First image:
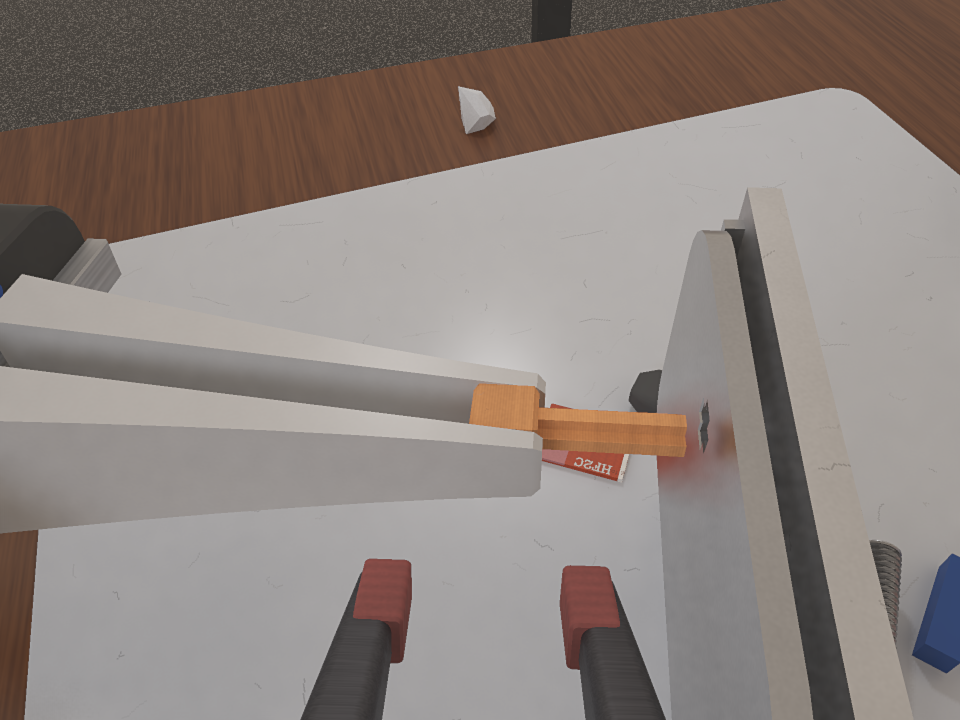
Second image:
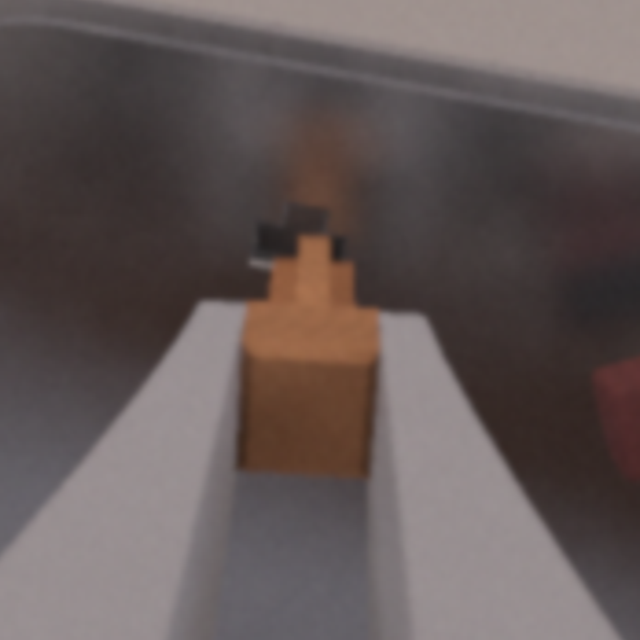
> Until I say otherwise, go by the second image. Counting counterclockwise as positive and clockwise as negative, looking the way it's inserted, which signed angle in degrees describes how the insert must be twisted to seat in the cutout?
-6.6°
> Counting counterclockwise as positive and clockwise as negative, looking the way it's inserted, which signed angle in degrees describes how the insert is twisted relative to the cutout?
6.6°
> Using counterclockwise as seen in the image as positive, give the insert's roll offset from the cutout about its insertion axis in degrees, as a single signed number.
6.6
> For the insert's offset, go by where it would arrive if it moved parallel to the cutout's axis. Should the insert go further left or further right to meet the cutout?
left
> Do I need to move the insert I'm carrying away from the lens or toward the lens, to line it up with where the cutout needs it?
I need to move it toward the lens.
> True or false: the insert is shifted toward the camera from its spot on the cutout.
False
